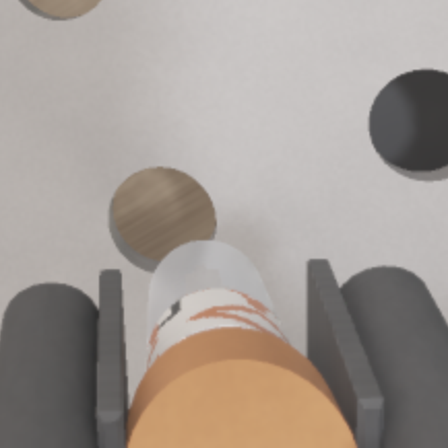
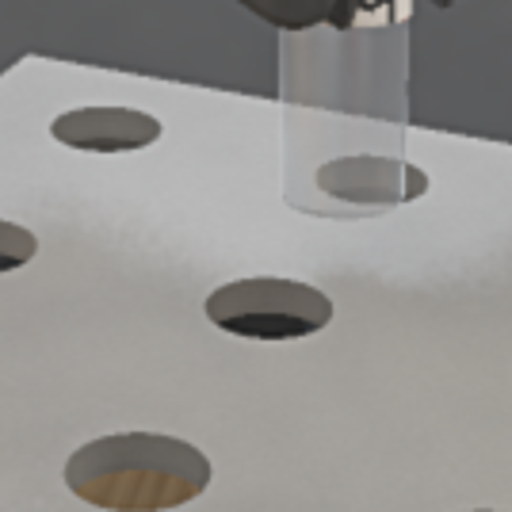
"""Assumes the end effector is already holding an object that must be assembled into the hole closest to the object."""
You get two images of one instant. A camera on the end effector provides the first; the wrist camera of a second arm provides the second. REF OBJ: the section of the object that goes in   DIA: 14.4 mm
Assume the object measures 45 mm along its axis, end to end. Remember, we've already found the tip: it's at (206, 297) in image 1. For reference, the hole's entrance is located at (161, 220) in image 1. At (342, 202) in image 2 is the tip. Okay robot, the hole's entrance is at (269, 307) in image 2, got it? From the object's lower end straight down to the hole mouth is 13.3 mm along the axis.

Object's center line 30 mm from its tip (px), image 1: (225, 397)
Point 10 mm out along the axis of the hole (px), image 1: (154, 246)
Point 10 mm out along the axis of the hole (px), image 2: (271, 231)
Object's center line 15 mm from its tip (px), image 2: (344, 74)
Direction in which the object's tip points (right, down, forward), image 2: [-0.03, 0.91, 0.42]
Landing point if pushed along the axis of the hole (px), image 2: (337, 303)
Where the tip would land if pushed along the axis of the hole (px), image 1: (209, 257)
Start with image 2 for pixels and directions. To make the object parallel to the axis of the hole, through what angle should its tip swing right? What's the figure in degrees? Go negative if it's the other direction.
-2
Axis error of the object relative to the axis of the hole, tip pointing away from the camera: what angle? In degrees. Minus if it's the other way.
-9
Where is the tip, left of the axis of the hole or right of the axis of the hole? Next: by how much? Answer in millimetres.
Right, 8.1 mm
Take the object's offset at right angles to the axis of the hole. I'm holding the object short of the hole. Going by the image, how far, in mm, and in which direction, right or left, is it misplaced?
8.1 mm, right
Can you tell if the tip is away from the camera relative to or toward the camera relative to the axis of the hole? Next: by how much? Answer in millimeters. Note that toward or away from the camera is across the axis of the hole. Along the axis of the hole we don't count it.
Away, 1.9 mm
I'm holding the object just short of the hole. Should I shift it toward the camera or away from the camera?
I should shift it toward the camera.
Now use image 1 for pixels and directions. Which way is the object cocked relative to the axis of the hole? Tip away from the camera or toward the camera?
Away
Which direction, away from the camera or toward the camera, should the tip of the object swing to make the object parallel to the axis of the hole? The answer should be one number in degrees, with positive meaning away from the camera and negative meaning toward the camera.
-8
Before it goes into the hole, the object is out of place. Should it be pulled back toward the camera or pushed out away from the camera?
Pulled back
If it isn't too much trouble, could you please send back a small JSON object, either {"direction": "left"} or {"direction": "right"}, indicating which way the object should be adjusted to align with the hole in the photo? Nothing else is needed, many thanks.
{"direction": "left"}
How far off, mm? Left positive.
-7.5 mm
